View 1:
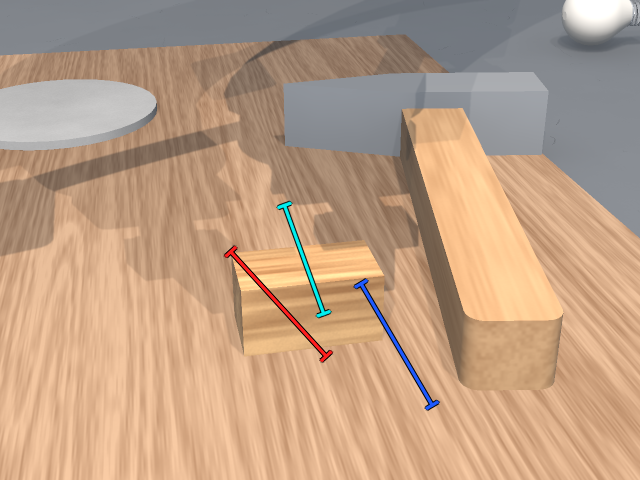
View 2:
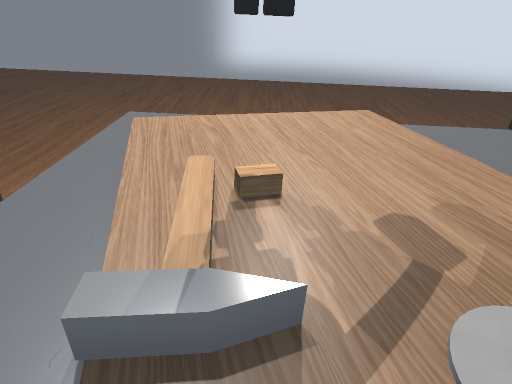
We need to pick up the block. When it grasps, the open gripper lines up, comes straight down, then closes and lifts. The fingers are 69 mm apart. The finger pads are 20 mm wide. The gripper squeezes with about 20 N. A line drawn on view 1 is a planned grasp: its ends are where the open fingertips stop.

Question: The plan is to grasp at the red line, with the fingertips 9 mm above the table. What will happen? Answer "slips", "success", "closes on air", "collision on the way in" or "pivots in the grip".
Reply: success
